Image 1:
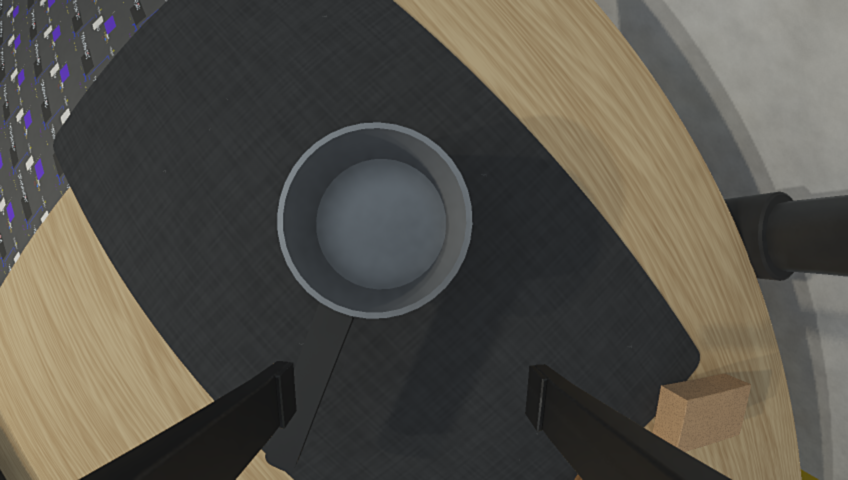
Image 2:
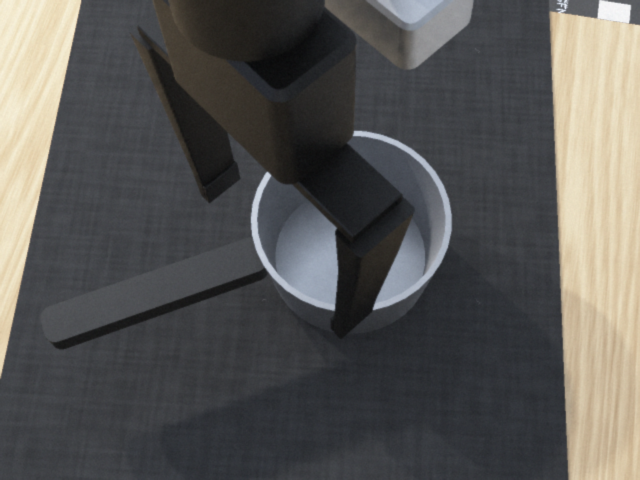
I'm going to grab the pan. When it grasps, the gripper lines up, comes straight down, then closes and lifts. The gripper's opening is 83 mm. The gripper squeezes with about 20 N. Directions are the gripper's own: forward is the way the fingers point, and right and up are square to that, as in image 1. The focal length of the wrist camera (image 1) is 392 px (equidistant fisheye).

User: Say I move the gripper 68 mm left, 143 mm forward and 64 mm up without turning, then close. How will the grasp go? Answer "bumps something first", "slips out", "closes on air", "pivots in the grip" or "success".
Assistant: success

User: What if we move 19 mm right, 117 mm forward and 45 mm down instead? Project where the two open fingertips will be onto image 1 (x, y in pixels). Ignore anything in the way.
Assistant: [377, 389] and [501, 388]

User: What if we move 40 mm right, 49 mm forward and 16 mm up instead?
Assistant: [407, 320] and [577, 318]
